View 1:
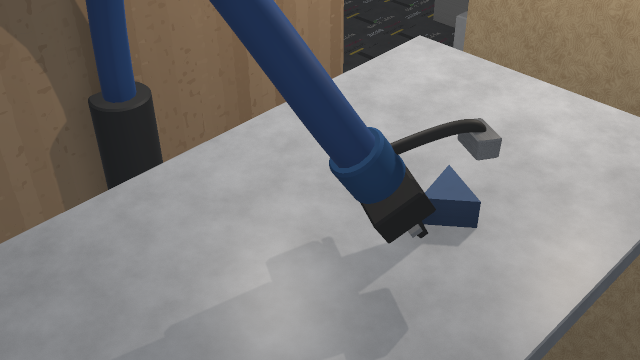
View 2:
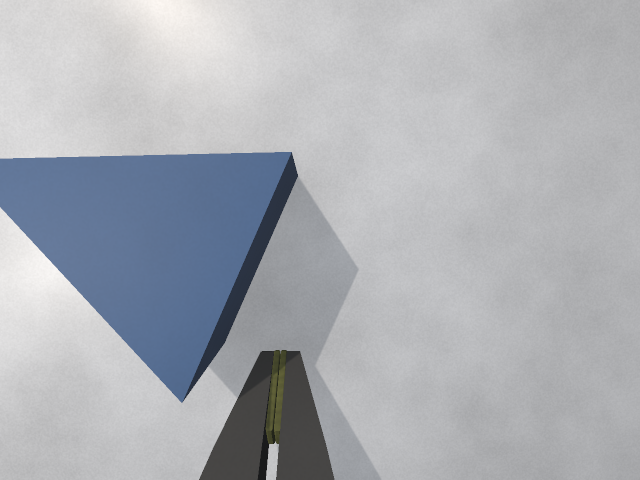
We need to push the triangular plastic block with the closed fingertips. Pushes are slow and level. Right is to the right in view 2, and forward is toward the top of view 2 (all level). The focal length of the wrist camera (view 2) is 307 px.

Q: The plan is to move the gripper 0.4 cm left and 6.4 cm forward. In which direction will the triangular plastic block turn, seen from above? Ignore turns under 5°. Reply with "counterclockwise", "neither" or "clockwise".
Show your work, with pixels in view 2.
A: The push goes from (281, 357) to (267, 174).
In view 2, it goes mostly up.
The center of mass is at (179, 237). Projected to the push's height, it's at (196, 235).
The push's line passes right of the center of mass.
Pushing up, right of the center of mass, turns it counterclockwise.
Answer: counterclockwise

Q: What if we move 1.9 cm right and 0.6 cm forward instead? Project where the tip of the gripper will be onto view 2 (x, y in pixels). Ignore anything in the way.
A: (333, 341)

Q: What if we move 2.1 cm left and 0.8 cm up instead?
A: (216, 368)
